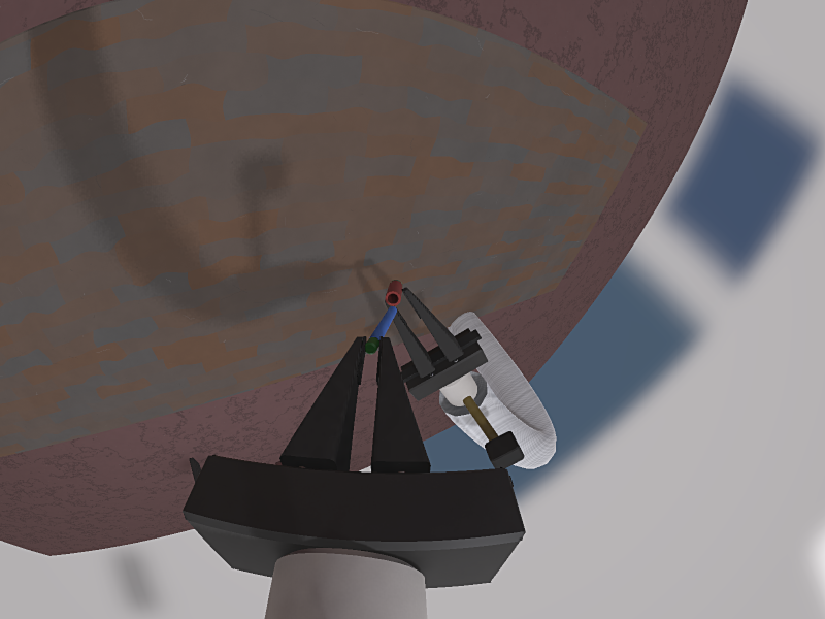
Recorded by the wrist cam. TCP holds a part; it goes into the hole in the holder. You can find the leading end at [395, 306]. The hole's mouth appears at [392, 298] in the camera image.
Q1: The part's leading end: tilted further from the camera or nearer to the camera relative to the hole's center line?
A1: Further
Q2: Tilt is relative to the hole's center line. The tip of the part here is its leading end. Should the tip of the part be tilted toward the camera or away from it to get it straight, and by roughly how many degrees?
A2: Toward the camera, 5°
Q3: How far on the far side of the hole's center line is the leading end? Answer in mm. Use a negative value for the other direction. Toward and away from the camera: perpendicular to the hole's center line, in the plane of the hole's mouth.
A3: 3.0
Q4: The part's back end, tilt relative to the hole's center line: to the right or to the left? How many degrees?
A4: 5° left
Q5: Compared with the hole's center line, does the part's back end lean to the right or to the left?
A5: Left
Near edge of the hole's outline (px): [394, 293]
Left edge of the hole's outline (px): [387, 297]
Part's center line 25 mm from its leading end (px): [391, 312]
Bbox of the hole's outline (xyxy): [387, 293, 398, 304]
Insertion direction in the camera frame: [0.02, -0.34, 0.94]
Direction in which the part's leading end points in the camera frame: [0.08, -0.23, 0.97]
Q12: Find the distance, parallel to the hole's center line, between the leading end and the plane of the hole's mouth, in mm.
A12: Can't tell exactly from this far: probably 0 to 18 mm. A closer look would settle it.
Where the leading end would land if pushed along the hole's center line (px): [396, 302]
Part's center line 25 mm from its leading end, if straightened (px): [393, 315]
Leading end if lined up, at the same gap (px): [392, 302]
